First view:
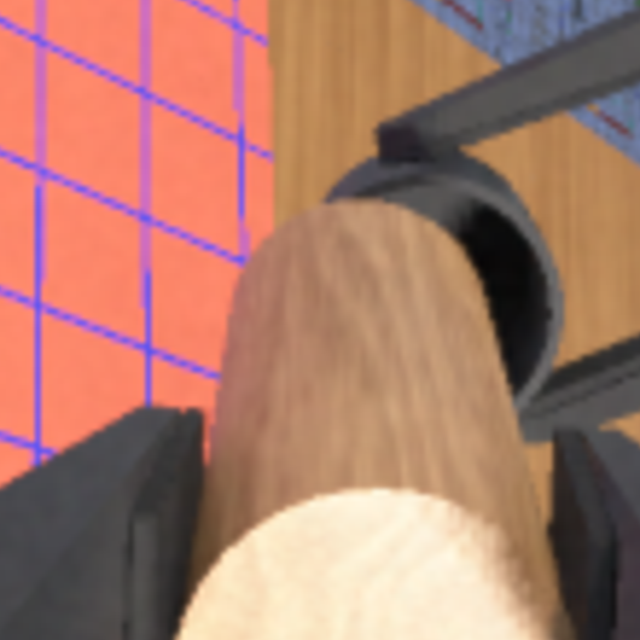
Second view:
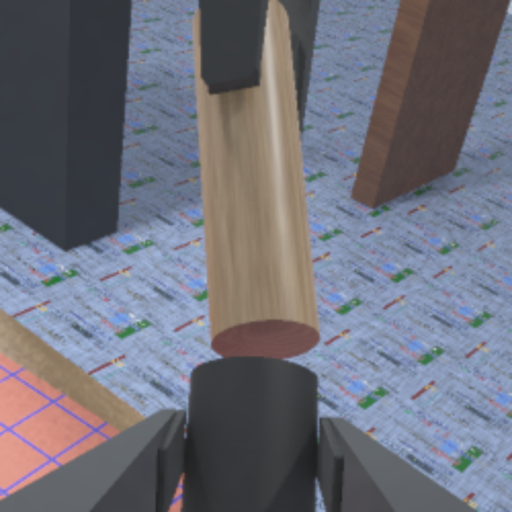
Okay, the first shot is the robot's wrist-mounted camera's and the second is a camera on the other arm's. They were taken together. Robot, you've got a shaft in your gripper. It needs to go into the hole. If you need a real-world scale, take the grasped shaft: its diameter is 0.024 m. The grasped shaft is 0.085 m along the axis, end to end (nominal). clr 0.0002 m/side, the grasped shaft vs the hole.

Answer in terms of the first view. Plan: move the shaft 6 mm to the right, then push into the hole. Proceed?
Not yet. Tilt the shaft's rear end 6° toward the top of the picture, pivoting on its tip. Then make that move, and push it straight in.
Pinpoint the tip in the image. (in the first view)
[358, 326]
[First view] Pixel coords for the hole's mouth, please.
[426, 311]
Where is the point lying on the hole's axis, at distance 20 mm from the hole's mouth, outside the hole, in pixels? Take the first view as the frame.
[428, 341]
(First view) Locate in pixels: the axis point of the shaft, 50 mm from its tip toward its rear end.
[367, 495]
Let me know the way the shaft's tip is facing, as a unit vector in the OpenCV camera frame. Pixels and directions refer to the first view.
[-0.05, -0.25, 0.97]
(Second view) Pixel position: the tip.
[265, 342]
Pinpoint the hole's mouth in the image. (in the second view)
[254, 379]
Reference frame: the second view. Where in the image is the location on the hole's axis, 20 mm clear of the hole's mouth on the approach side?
[258, 292]
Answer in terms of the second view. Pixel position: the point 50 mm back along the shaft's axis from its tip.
[250, 146]
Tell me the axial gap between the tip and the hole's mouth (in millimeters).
11 mm
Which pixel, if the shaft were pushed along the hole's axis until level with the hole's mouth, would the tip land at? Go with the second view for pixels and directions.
[263, 389]
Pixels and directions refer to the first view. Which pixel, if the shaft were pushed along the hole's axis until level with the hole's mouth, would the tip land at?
[360, 311]
